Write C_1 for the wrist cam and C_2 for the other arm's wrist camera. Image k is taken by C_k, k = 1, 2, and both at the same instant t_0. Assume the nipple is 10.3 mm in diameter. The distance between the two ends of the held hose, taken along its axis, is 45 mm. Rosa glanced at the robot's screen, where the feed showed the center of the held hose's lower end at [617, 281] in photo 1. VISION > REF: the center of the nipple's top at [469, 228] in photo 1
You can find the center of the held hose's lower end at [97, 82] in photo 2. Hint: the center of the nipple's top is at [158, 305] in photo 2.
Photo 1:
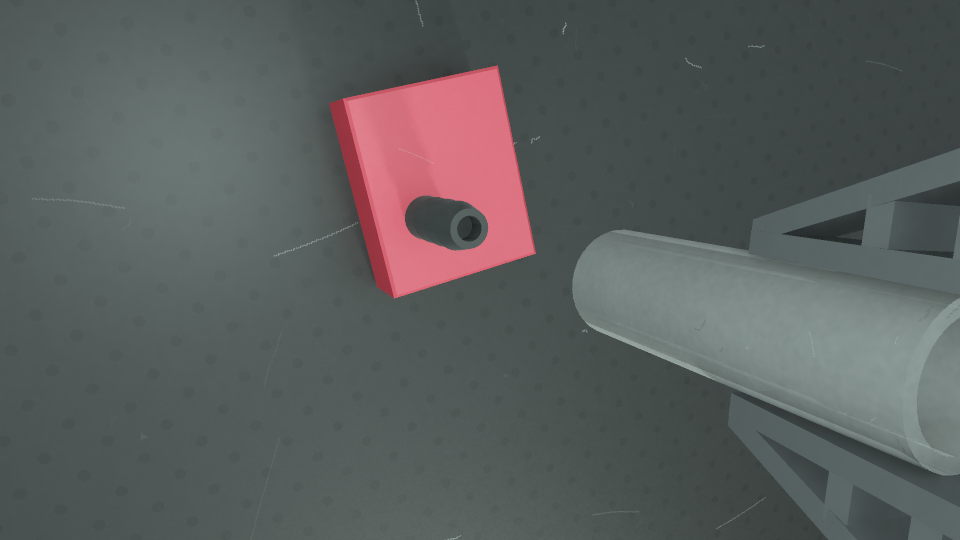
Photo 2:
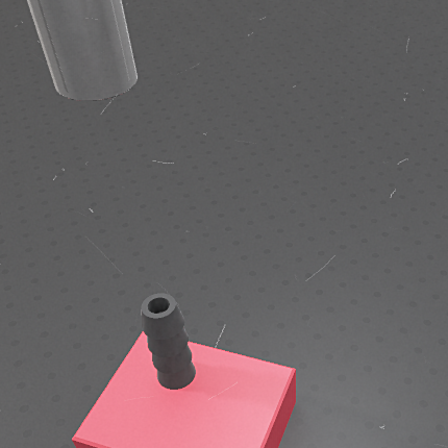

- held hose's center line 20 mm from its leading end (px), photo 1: [726, 313]
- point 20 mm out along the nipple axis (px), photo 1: [512, 239]
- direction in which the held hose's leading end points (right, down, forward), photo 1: [-0.38, -0.15, 0.91]
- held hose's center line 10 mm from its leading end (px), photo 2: [80, 20]
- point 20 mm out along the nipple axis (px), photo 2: [141, 240]
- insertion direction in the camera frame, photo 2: [0.00, 0.67, 0.74]
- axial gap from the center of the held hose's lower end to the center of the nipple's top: 53 mm
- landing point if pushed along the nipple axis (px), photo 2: [155, 300]
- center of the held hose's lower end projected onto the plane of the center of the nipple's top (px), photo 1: [465, 237]
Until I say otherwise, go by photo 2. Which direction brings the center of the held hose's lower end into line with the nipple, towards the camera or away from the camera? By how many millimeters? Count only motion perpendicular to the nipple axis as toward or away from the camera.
2 mm towards
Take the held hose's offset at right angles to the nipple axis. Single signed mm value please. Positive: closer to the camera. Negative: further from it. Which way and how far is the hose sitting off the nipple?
-2
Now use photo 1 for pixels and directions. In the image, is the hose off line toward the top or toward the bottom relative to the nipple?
Toward the bottom
